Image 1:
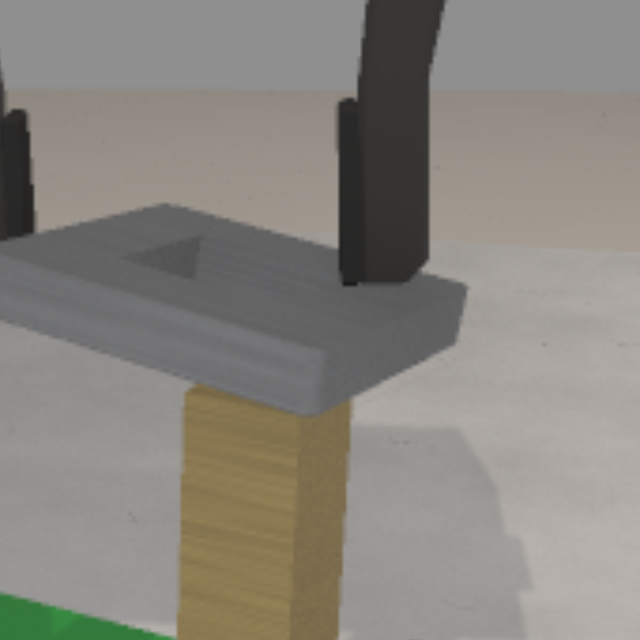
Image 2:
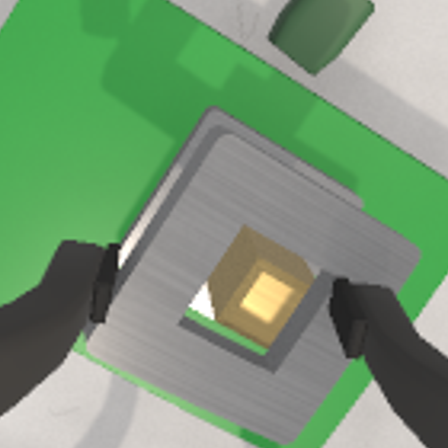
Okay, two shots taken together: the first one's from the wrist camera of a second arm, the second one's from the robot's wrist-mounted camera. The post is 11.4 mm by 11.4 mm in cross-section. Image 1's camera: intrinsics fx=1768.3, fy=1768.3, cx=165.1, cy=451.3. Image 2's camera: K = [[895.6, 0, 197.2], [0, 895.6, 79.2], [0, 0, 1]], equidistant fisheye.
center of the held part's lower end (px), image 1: (225, 328)
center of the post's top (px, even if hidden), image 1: (270, 374)
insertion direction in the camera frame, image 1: [-0.02, 0.94, 0.33]
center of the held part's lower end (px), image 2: (248, 286)
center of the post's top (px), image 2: (271, 311)
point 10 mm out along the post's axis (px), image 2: (282, 340)
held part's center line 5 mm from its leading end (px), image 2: (258, 299)
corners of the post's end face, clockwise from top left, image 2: (262, 271), (314, 301), (279, 349), (228, 321)
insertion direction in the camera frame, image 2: [-0.07, -0.13, 0.99]
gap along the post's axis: 3 mm
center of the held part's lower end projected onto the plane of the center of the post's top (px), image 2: (246, 278)
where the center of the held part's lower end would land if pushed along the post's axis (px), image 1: (224, 358)

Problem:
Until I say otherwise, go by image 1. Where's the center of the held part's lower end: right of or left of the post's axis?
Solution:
left

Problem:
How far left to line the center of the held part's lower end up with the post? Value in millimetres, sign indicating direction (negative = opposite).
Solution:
-4

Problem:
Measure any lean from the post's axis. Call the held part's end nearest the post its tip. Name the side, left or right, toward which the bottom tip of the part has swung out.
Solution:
left

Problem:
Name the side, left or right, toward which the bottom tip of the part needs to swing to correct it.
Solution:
right

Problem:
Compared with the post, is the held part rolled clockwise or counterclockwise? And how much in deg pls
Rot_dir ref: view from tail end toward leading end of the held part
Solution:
0°

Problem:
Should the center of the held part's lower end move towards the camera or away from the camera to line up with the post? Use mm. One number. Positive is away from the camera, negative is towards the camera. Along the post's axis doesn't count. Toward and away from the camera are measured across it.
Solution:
-5

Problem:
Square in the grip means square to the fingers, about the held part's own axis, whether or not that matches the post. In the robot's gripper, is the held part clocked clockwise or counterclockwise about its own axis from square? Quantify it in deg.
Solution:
clockwise, 24°
